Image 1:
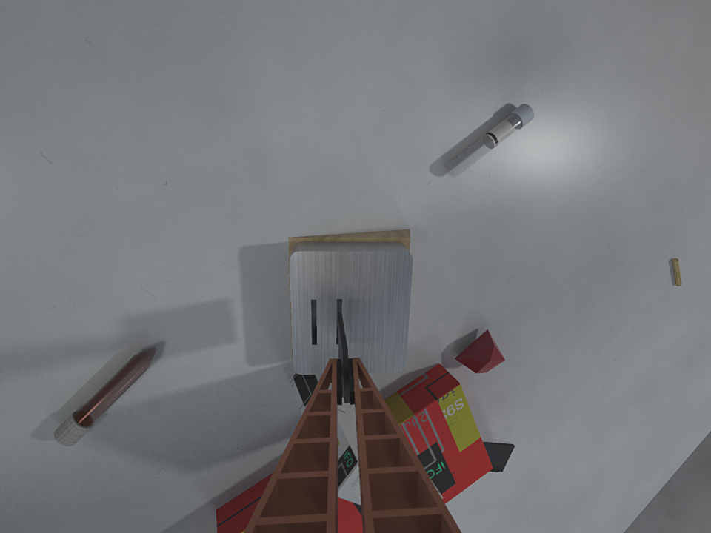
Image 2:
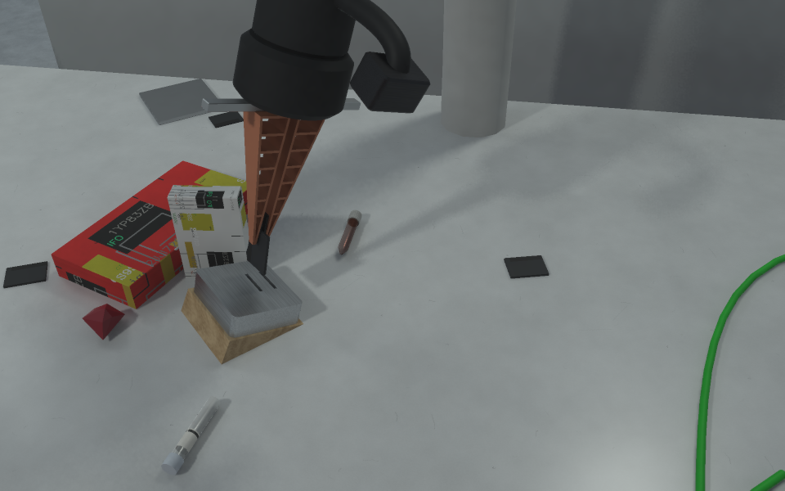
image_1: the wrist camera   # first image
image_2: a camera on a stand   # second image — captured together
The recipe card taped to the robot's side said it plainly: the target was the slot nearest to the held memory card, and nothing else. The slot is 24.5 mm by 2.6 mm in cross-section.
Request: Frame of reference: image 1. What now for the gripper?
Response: Tilt the held memory card's back end 2 deg left and 2 deg toward the camera, pivoting on its leading end. Turn it 2 deg clockwise, as seen from its back end. Then push it straight in.

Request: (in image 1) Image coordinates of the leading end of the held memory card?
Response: [340, 335]

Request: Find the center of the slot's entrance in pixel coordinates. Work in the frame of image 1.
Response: [339, 322]

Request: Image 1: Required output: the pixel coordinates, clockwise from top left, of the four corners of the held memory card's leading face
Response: [336, 312], [341, 311], [343, 357], [338, 358]

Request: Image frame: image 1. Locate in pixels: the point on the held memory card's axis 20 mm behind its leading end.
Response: [343, 360]

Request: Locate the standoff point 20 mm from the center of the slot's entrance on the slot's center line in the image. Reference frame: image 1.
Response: [340, 342]

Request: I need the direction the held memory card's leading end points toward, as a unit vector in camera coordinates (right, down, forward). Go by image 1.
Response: [-0.12, -0.33, 0.94]

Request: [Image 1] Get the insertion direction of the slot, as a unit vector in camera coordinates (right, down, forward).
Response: [-0.08, -0.30, 0.95]

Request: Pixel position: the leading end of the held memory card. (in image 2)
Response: [256, 267]

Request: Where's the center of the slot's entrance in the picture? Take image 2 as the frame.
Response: [253, 282]

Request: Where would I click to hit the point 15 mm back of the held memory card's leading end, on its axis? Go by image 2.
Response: [258, 250]

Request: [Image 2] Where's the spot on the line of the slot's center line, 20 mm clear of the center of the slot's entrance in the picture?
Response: [257, 260]

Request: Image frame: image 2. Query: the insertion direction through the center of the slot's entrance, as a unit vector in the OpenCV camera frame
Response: [-0.23, 0.86, 0.46]

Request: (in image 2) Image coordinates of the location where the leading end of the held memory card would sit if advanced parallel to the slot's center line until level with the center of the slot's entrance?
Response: [253, 282]

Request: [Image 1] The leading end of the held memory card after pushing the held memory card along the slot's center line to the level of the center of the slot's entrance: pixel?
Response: [339, 322]
